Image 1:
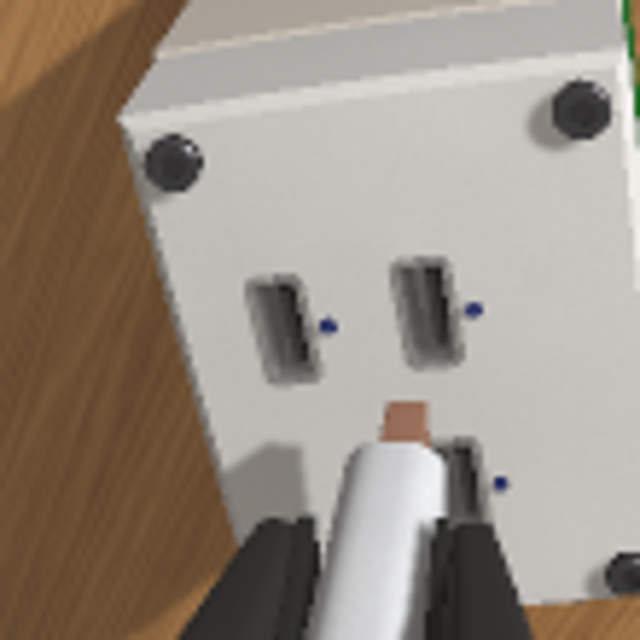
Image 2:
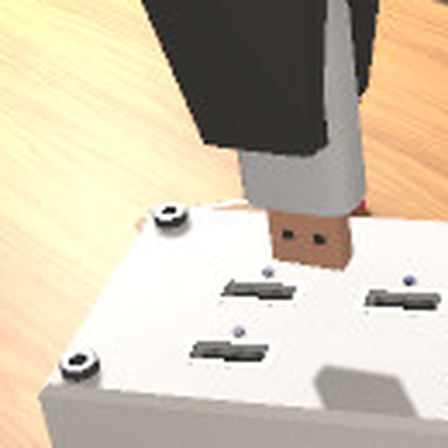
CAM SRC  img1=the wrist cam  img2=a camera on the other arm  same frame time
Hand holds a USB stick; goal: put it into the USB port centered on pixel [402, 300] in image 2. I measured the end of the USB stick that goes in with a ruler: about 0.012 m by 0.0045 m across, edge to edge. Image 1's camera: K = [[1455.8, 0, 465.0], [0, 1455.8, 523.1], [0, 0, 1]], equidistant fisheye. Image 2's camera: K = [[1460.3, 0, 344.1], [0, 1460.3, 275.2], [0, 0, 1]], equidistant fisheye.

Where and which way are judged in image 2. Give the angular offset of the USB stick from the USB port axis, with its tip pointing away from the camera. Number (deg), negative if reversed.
2
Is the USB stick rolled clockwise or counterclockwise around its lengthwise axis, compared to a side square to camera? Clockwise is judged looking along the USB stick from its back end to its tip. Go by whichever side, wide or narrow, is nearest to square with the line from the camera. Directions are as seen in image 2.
clockwise
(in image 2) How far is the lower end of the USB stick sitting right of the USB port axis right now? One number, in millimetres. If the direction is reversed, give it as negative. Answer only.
-13
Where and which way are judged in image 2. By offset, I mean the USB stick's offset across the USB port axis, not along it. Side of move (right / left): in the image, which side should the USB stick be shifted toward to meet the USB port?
Right
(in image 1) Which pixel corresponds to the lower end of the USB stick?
[409, 445]
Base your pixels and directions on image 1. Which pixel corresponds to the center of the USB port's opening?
[458, 487]
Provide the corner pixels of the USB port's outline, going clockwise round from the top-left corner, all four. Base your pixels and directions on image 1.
[431, 447], [471, 443], [485, 526], [446, 529]
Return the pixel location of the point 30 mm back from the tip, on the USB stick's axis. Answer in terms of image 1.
[377, 627]
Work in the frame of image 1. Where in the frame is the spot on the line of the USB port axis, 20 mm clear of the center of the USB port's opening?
[452, 594]
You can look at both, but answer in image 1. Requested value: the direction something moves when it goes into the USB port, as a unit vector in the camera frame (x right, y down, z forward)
[0.03, -0.60, 0.80]
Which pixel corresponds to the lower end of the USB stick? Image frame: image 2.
[313, 258]
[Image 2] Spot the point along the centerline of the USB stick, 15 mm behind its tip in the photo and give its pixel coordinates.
[303, 178]
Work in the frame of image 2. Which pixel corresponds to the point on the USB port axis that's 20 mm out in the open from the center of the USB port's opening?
[393, 193]
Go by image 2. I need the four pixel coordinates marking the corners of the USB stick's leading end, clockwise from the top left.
[284, 244], [354, 256], [343, 272], [272, 261]
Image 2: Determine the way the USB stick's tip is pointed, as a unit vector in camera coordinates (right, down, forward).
[0.09, 0.80, 0.60]
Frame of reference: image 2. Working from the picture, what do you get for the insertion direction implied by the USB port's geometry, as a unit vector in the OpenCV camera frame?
[0.09, 0.82, 0.56]
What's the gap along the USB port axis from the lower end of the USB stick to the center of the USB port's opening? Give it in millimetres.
9 mm
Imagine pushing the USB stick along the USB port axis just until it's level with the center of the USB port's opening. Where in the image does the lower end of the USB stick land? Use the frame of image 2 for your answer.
[319, 307]
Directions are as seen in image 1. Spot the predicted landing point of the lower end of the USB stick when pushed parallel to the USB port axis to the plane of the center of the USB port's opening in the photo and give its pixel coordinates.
[414, 400]
